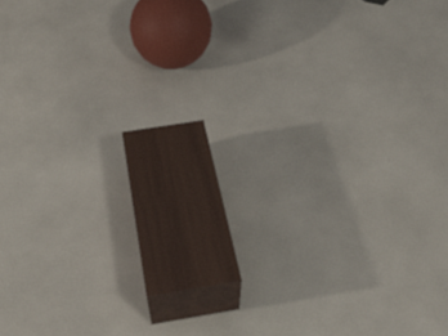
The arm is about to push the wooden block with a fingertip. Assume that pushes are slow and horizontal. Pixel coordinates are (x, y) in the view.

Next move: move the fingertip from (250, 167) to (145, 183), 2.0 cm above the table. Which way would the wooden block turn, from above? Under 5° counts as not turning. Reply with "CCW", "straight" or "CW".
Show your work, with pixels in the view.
In the view, it goes mostly left.
The center of mass is at (178, 217).
The push's line passes above the center of mass.
Pushing left, above the center of mass, turns it counterclockwise.
Answer: CCW
